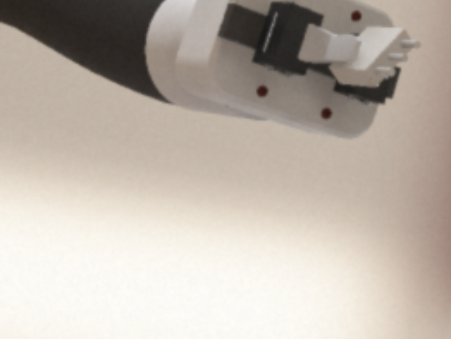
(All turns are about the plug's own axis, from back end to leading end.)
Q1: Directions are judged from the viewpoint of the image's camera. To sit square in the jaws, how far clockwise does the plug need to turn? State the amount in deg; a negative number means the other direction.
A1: -31
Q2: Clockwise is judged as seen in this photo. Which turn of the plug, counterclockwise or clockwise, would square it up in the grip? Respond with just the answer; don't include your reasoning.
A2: counterclockwise
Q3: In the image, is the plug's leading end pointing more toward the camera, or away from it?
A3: toward
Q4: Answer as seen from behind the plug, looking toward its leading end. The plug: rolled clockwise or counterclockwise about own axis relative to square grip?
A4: counterclockwise
